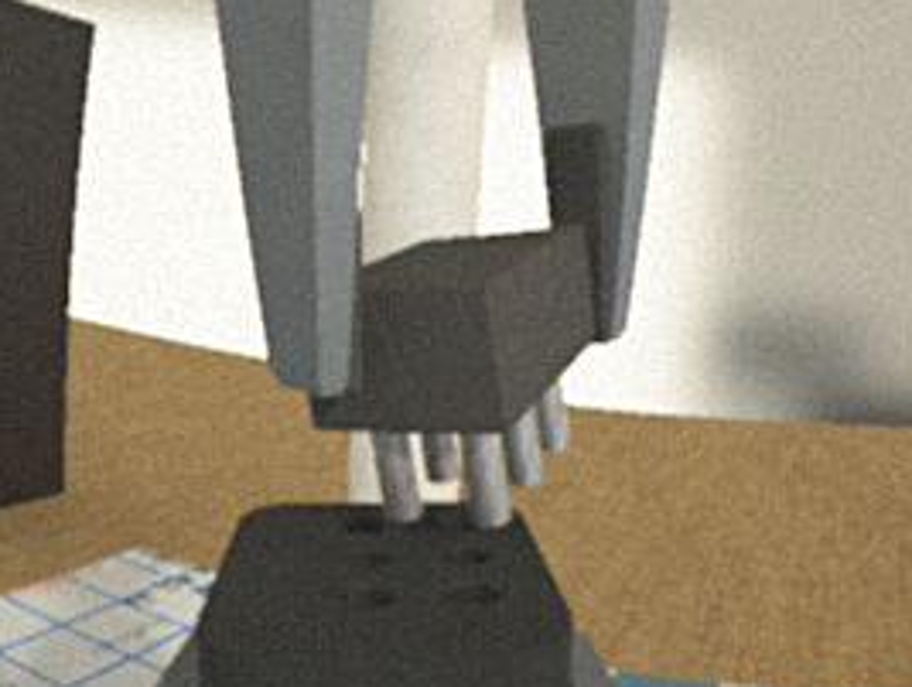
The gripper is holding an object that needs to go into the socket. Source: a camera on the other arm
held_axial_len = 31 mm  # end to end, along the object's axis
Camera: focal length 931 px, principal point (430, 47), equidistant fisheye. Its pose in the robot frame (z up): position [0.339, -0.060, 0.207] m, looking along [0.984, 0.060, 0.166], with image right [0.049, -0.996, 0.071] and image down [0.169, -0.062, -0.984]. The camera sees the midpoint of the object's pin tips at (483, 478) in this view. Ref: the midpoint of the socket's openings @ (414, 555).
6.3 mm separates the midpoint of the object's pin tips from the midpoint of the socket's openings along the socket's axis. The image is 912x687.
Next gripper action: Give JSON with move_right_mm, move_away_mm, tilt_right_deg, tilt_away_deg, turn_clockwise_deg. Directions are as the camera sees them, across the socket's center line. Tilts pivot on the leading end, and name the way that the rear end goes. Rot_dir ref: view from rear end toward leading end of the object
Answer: {"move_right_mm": -8.9, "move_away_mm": -12.4, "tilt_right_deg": 8, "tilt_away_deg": 5, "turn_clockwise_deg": -29}

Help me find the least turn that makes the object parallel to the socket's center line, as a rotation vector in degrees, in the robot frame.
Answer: [8, 5, 0]

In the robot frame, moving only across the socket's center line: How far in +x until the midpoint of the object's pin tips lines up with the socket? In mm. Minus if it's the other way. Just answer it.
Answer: -12.6

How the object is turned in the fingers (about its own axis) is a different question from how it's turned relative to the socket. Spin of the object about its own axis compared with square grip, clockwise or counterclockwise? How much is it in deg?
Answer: 22 degrees counterclockwise

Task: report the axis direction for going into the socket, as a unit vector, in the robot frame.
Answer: [0.01, -0.08, -1.00]

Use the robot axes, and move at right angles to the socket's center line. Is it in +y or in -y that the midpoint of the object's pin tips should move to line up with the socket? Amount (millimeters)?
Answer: 8.5 mm +y

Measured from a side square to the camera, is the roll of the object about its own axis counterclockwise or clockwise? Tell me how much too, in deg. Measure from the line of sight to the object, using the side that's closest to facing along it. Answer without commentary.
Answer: 26 degrees clockwise

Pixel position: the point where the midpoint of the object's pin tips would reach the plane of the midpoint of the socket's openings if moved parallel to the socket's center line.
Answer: (483, 521)

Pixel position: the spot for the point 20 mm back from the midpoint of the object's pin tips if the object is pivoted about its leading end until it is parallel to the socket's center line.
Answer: (483, 335)
